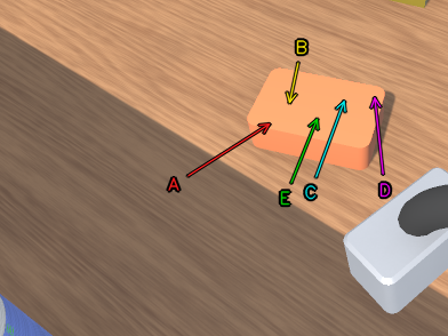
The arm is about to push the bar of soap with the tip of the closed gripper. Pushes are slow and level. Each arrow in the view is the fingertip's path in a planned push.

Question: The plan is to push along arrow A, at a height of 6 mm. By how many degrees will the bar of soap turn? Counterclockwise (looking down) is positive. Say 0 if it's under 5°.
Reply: -12
